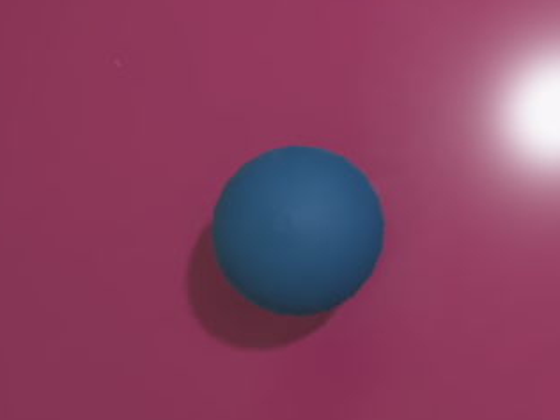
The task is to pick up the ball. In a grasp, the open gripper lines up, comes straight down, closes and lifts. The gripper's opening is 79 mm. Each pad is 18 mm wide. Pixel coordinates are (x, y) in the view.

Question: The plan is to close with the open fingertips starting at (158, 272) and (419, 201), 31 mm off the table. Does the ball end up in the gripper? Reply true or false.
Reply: true
